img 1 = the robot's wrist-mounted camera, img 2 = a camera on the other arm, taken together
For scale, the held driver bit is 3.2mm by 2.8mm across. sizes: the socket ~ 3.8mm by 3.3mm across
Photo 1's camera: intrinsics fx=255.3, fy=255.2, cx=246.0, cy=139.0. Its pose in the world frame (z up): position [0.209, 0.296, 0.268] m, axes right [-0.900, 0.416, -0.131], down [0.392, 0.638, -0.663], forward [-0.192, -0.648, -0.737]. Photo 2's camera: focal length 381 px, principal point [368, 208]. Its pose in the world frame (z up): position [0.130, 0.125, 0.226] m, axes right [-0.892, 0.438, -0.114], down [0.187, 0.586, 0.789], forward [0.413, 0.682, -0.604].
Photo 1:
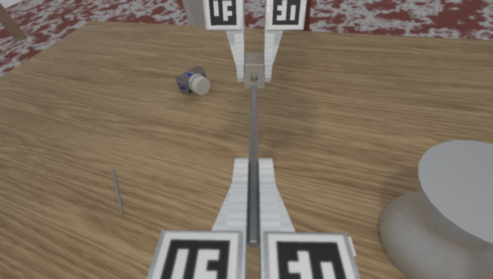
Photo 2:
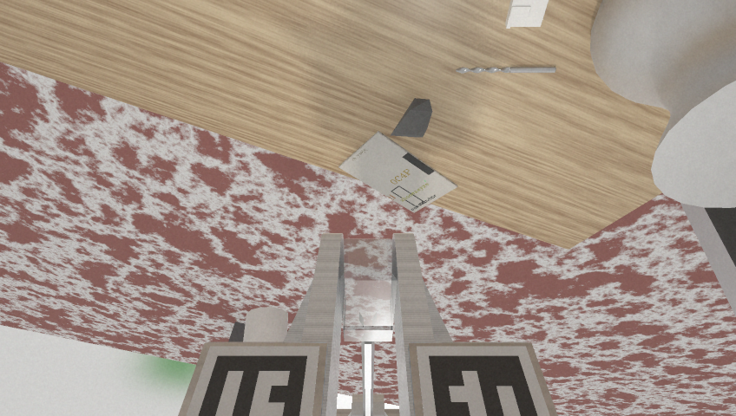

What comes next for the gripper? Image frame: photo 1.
It's lined up and straight, so guide it straight in.

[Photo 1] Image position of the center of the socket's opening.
[254, 79]

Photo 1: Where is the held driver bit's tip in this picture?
[254, 86]

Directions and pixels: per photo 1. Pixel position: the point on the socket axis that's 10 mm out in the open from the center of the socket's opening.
[254, 89]

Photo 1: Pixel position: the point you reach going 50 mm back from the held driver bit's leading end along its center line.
[253, 162]

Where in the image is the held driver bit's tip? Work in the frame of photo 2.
[368, 338]

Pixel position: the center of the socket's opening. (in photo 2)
[367, 320]

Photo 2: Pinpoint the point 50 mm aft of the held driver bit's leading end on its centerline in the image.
[368, 411]

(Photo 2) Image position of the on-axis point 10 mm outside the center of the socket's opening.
[367, 342]

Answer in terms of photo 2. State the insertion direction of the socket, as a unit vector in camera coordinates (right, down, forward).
[0.00, -0.72, -0.69]

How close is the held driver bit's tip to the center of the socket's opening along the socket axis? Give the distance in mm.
7.9 mm

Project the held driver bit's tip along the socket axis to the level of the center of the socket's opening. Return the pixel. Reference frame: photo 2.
[368, 320]

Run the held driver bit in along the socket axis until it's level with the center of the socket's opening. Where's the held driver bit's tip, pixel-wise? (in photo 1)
[254, 79]
